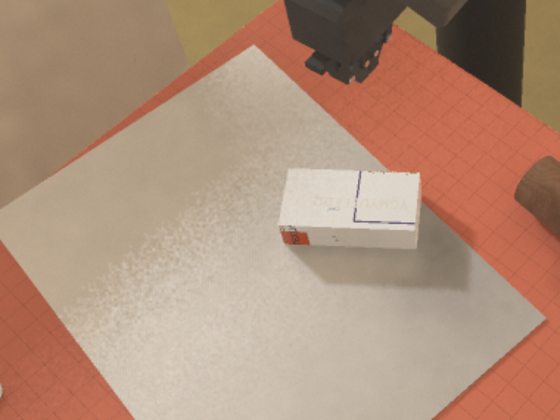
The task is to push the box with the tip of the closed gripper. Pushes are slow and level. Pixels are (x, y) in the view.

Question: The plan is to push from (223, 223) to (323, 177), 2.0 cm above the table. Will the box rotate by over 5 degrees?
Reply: Yes.
